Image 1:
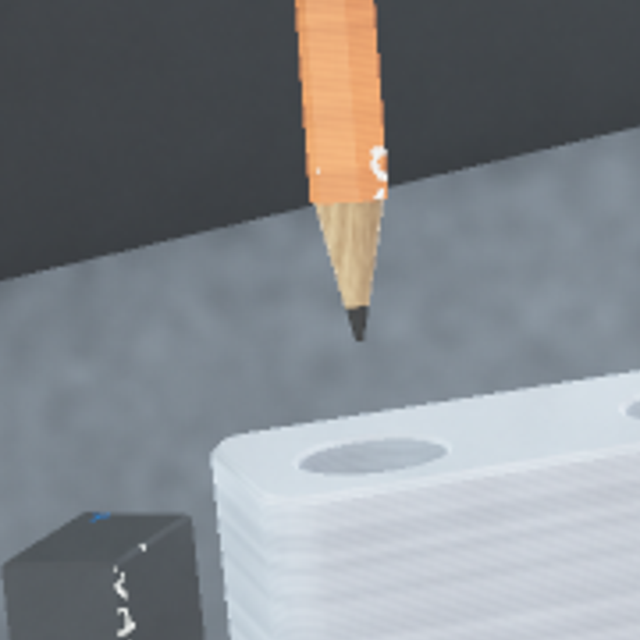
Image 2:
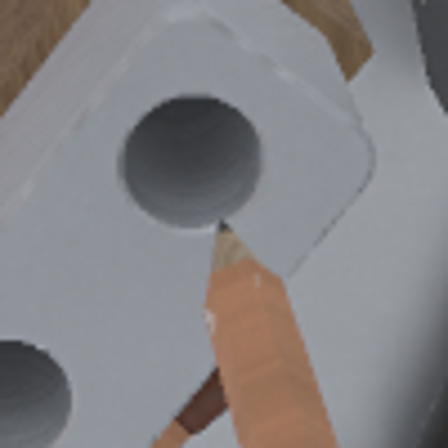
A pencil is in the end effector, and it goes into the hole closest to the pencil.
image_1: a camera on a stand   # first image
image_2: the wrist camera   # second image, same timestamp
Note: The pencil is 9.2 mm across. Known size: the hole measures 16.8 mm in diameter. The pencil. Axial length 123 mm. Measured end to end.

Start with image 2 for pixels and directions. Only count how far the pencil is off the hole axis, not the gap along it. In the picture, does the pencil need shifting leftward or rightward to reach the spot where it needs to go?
It needs shifting leftward.
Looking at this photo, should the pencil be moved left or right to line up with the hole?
It should be moved left.
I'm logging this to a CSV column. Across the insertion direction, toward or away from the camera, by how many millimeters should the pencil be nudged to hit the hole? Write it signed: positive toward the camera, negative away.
3.3
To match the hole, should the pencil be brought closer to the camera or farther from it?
Closer
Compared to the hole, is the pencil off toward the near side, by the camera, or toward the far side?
Toward the far side, 3.3 mm.
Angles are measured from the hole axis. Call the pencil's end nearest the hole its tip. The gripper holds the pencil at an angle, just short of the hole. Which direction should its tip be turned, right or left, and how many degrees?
Right, 2 degrees
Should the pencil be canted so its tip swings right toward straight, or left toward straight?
Right
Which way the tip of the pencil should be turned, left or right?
It should be turned to the right.
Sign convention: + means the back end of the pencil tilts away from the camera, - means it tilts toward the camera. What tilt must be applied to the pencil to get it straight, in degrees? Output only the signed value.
-8
